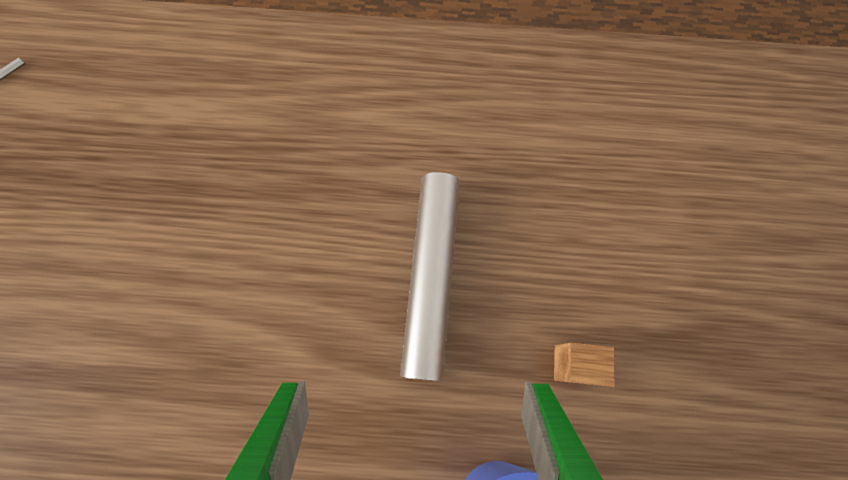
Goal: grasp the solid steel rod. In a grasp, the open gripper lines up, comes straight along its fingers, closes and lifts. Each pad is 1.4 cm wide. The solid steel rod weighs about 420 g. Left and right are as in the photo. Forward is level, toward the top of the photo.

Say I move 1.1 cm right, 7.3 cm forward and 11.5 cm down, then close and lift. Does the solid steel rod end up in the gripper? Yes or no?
Yes

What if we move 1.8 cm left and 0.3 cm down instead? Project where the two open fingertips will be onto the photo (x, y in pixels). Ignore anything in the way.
[252, 397] and [465, 397]

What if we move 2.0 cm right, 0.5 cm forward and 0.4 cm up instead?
[367, 382] and [586, 383]

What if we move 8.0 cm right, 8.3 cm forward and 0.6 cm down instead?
[532, 170] and [712, 171]

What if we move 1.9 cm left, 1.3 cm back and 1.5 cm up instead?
[226, 450] and [472, 450]

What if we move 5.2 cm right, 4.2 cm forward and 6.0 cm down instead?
[452, 295] and [598, 296]

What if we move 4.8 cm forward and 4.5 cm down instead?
[337, 276] and [494, 277]

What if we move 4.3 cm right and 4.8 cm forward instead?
[438, 253] and [635, 255]

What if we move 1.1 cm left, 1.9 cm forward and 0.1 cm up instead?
[276, 338] and [487, 339]
